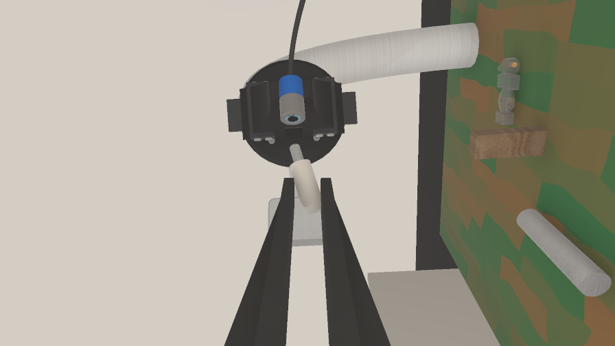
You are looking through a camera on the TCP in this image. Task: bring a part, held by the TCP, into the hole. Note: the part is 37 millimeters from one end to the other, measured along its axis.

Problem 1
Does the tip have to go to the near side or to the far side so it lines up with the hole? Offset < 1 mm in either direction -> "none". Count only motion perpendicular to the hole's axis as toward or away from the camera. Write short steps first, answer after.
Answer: Tip at [293, 145], hole at [292, 118]
Gap along the axis ≈ 14.5 mm
Pushed straight in, it lands at [292, 121]
Its miss has a component of 2.8 px to the far side
Scale that way ≈ 0.97 px/mm
Offset = 2.8 / 0.97 = 2.9 mm
=> Near side

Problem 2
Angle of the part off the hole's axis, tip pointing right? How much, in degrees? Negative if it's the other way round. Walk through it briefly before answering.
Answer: Tip at [293, 145]
30 mm back along its center line: [310, 197]
If it were straight, that would be at [297, 199]
The difference has a component of 13.0 px right
At about 2.0 px/mm, that's 13.0 / 2.0 = 6.5 mm
Its tail end leans asin(6.5 / 30) = 13° that way, so its tip points left
=> -13
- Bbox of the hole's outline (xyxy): [287, 116, 298, 121]
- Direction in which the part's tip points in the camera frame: [-0.29, -0.90, 0.32]
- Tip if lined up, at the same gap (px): [294, 142]
